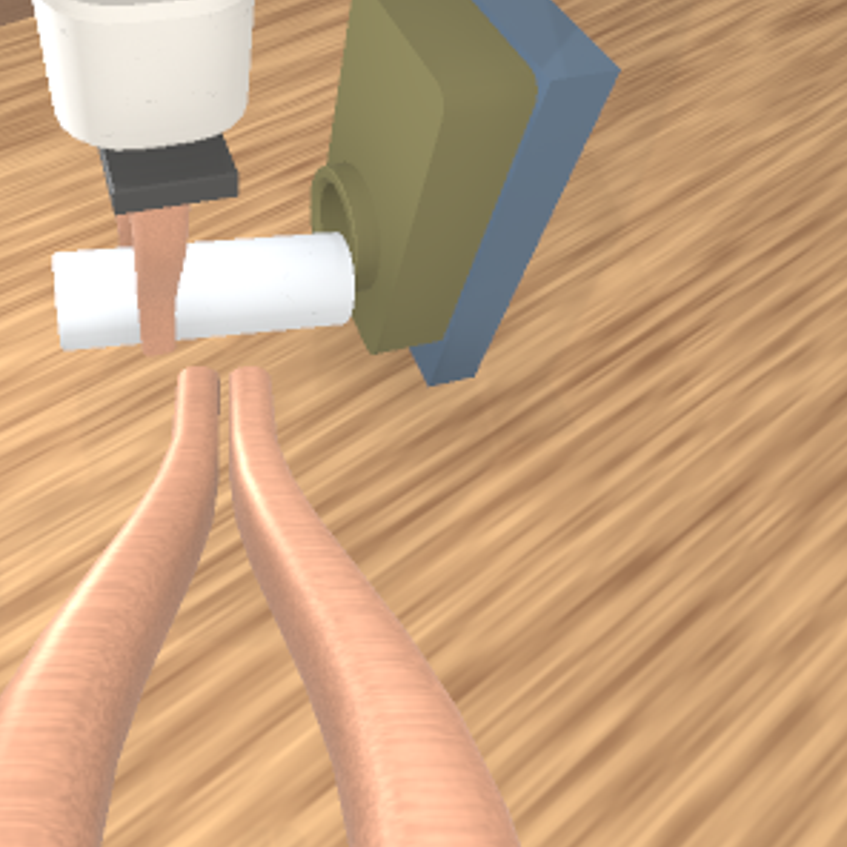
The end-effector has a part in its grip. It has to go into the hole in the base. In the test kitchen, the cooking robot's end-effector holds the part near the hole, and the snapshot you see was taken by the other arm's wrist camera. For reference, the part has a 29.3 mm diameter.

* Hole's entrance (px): (330, 231)
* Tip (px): (338, 278)
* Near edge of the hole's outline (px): (346, 226)
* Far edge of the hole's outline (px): (317, 235)
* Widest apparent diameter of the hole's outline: 95 px
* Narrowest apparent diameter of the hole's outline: 30 px
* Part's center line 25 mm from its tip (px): (261, 284)
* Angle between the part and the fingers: 87°
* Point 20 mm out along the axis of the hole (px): (271, 241)
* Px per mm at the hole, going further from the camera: 1.0
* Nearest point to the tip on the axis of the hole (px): (326, 232)
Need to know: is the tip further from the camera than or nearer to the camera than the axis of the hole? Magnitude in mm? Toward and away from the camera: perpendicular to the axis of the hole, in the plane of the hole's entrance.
Unclear from this view: somewhere between 8.0 mm nearer and 5.0 mm further. I'd look again from closer, or from another side.
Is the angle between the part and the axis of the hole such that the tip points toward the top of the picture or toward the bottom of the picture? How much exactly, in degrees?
Down, 6°
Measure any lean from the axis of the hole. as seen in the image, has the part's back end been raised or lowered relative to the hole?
it's been raised.
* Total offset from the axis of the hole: 15.7 mm
